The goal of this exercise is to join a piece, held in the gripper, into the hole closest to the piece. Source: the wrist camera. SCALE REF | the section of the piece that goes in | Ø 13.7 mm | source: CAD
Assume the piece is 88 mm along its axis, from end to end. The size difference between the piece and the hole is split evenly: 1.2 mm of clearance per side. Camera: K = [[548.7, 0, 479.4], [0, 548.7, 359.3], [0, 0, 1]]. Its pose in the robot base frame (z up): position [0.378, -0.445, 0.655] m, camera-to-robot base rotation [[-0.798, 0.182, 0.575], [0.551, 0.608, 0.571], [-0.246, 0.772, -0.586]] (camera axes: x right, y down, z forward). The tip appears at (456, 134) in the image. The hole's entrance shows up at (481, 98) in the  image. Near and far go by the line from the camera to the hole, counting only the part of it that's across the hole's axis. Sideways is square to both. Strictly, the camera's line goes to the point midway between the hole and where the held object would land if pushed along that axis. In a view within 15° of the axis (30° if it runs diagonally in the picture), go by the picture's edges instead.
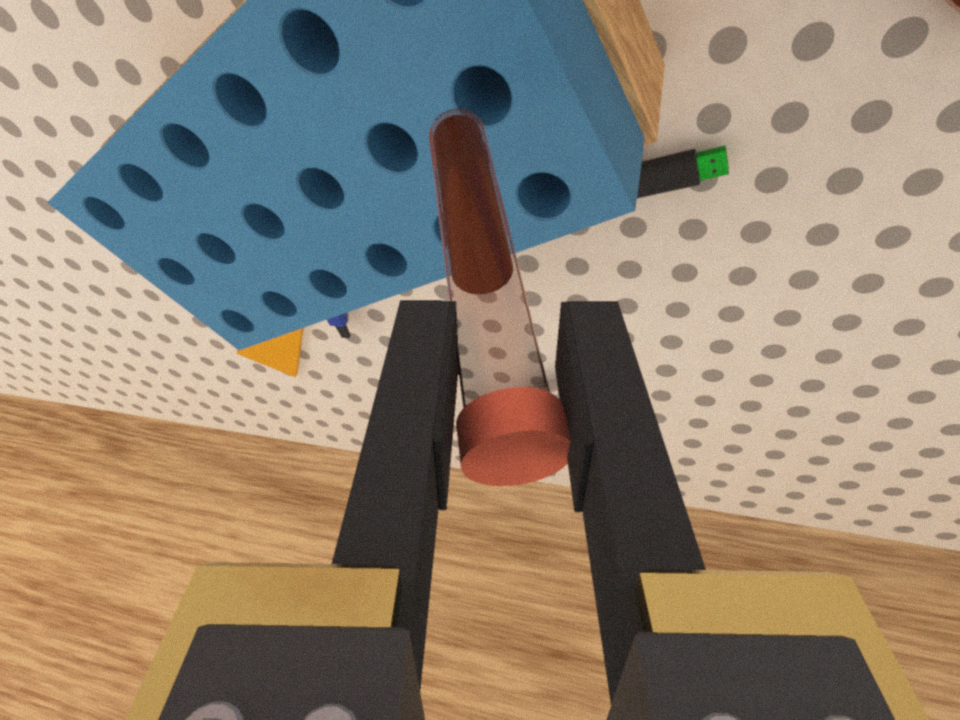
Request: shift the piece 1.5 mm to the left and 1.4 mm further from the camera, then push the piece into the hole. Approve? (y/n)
No. That move goes the wrong way. Swing the piece's tail end 19° to the left and 10° further from the camera, pivoting on its tip. Move the piece 1.5 mm to the right and 1.4 mm further from the camera. Then slide it straight in.
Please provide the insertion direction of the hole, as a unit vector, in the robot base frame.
[0.00, 0.00, -1.00]
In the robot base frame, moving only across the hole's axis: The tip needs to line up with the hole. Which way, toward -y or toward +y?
+y
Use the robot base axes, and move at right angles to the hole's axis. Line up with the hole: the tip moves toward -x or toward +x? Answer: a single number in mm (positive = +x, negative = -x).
+0.4
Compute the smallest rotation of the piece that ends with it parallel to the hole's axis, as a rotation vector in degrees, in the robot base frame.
[11, 18, 0]
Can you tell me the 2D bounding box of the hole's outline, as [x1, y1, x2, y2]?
[452, 67, 511, 126]
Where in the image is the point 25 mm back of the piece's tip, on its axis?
(468, 196)
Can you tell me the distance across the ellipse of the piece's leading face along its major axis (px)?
51
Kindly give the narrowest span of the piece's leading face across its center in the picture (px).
47
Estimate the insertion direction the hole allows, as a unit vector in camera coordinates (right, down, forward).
[0.25, -0.77, 0.59]
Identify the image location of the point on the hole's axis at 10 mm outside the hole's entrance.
(472, 117)
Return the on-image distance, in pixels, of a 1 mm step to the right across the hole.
3.8
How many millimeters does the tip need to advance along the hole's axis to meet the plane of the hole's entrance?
21.6 mm
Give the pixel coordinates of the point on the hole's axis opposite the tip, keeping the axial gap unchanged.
(460, 141)
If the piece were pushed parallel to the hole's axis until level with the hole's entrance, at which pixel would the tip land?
(478, 90)
